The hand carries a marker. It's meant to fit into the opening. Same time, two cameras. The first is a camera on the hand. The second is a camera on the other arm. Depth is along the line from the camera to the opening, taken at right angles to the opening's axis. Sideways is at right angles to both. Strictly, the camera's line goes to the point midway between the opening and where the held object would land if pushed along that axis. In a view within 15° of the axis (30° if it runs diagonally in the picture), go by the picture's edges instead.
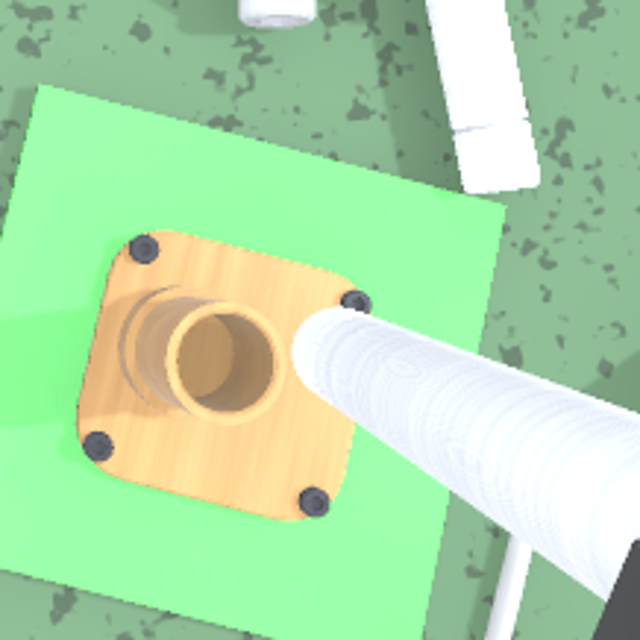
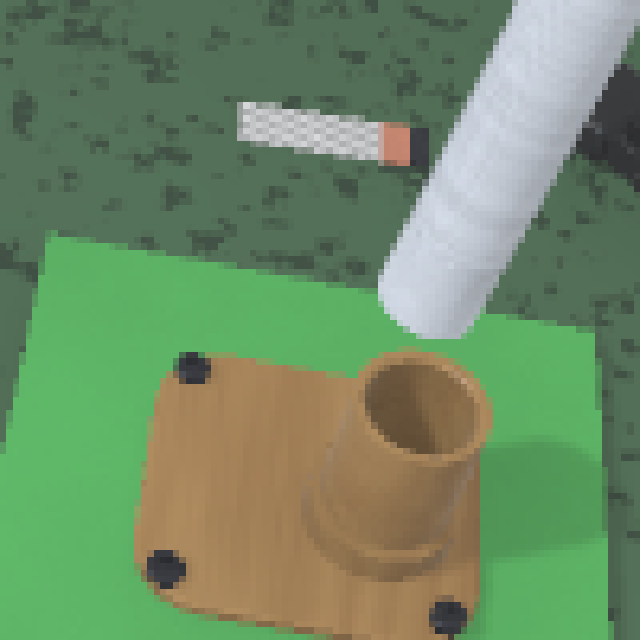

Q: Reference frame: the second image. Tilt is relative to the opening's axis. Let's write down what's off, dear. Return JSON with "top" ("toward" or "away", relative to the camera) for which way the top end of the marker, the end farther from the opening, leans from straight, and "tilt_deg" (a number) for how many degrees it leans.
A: {"top": "away", "tilt_deg": 7}
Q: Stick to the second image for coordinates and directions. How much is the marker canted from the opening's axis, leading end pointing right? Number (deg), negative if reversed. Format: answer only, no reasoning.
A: -7
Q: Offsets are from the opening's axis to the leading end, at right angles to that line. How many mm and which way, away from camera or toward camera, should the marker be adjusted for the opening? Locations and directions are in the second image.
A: 8.1 mm away from the camera.
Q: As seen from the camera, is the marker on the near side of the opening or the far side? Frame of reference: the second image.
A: near
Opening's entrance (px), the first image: [226, 363]
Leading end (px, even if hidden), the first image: [338, 352]
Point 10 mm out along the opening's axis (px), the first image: [245, 369]
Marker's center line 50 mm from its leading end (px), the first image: [458, 416]
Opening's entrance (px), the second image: [423, 405]
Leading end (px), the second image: [422, 306]
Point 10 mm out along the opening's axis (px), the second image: [440, 363]
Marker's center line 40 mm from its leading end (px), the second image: [541, 82]
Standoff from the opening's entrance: 27.7 mm
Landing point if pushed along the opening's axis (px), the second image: [376, 430]
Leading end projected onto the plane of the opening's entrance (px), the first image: [272, 338]
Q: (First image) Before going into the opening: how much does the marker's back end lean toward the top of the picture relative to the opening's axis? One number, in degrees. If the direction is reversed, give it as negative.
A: -5
